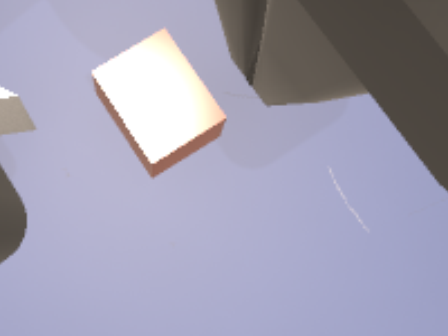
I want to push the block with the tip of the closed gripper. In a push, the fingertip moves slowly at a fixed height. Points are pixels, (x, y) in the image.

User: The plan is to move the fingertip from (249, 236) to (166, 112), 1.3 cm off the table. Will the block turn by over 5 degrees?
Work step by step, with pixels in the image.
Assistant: In the image, it goes mostly up.
The center of mass is at (158, 105). Projected to the push's height, it's at (158, 99).
The push's line passes through the center of mass.
Pushing up, through the center of mass, slides it with almost no turn.
Answer: No
